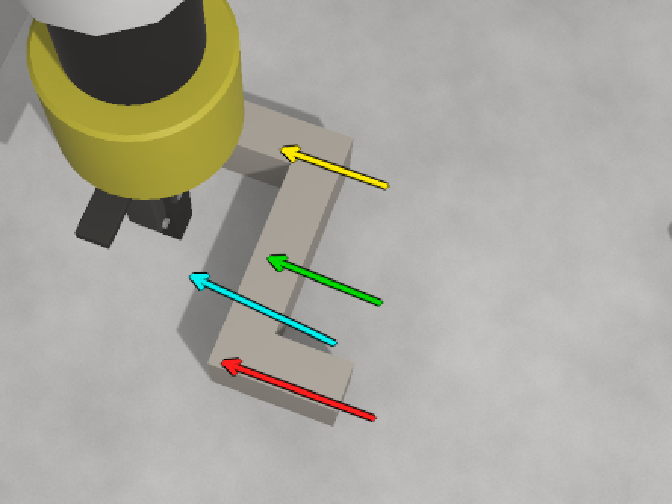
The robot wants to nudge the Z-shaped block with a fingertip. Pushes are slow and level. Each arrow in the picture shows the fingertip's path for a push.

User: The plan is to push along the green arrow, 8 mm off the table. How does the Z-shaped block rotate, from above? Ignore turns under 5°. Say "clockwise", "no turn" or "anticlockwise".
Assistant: no turn
